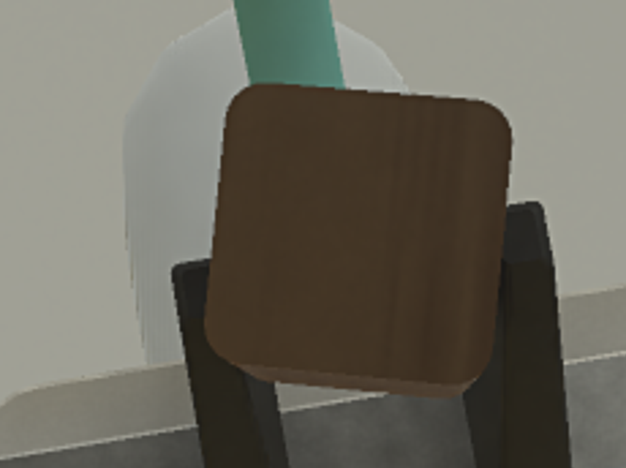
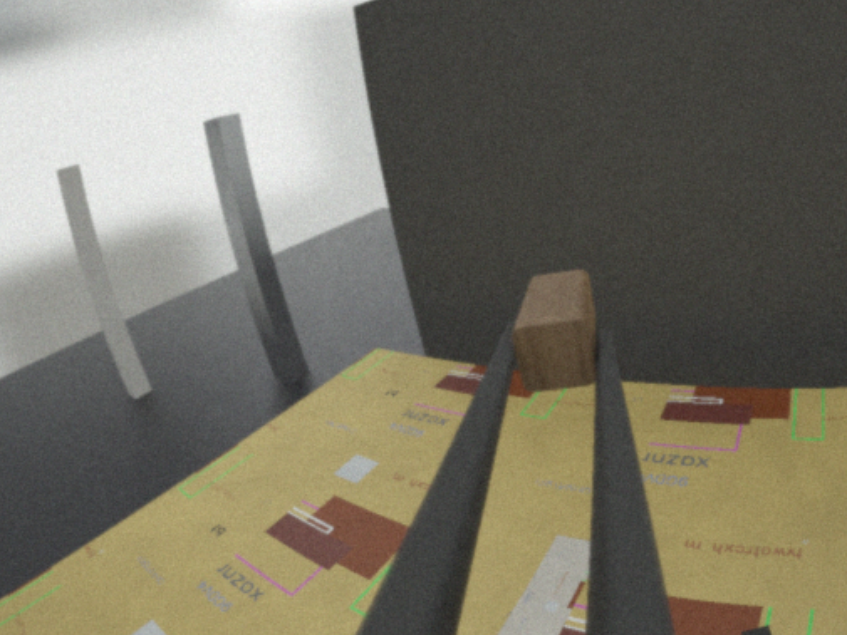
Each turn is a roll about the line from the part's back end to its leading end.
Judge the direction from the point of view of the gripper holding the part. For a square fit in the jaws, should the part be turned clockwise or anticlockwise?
Clockwise

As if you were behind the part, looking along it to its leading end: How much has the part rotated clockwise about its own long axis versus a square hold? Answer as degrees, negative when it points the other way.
-16

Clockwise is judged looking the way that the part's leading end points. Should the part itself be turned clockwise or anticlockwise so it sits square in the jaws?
Clockwise
